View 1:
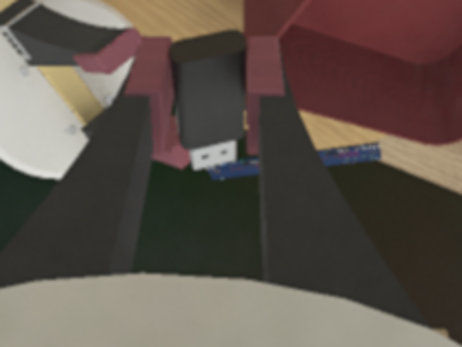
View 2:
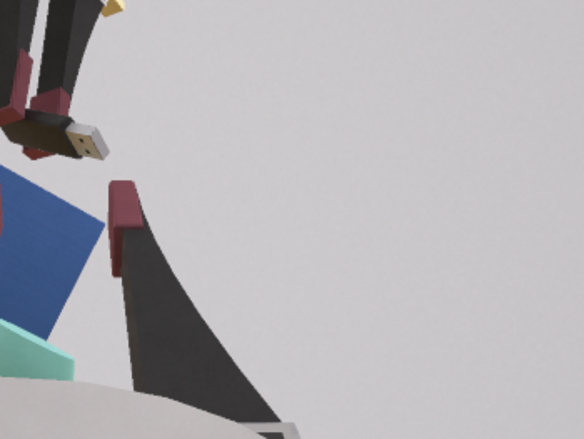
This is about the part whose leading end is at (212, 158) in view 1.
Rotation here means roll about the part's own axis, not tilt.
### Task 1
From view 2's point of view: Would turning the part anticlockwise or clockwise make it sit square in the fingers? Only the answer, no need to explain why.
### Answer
anticlockwise
